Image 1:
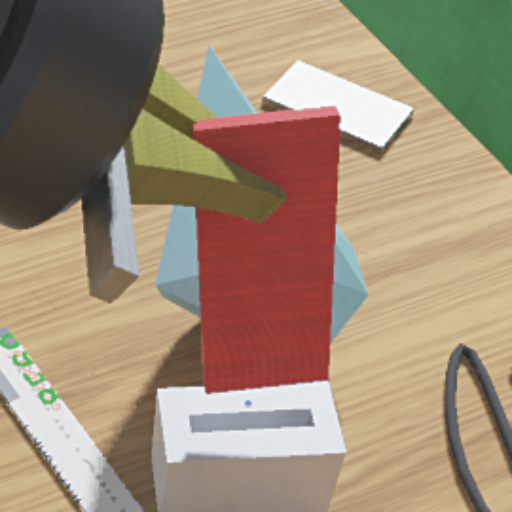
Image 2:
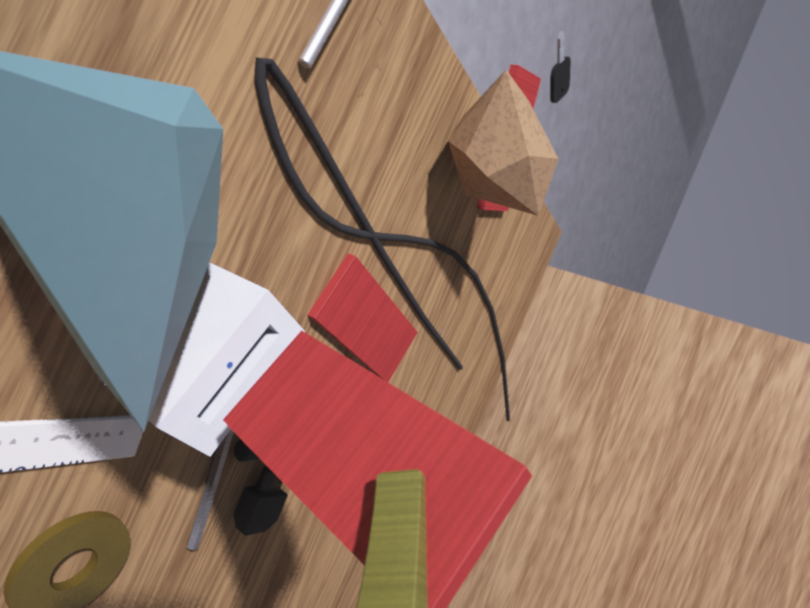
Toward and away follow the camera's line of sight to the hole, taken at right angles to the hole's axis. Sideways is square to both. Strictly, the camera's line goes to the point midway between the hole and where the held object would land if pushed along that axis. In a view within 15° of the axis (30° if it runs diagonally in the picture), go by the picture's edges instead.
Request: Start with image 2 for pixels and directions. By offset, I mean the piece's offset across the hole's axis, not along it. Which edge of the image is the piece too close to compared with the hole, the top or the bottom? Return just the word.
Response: top
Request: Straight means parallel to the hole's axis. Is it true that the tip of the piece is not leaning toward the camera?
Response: Yes
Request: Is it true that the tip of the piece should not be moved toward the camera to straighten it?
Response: No
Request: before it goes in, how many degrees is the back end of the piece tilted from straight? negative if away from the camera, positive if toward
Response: +11°
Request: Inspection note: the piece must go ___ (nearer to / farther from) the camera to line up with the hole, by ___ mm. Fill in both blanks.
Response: Farther from, 3.0 mm
